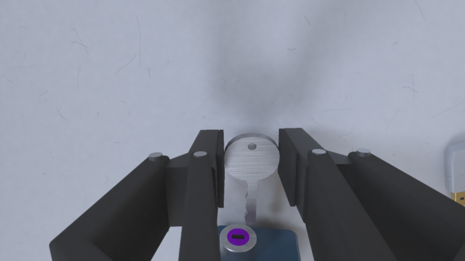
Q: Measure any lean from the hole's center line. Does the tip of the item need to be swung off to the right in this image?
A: No.

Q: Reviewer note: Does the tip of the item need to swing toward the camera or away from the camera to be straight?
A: The tip needs to swing 5° toward the camera.

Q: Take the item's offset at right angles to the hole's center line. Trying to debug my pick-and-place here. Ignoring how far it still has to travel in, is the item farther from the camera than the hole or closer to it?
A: Farther

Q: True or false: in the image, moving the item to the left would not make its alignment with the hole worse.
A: True

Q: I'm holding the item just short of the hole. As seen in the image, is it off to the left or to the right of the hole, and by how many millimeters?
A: To the right, 5.9 mm

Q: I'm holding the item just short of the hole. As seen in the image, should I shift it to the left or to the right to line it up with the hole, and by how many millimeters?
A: To the left, 5.9 mm
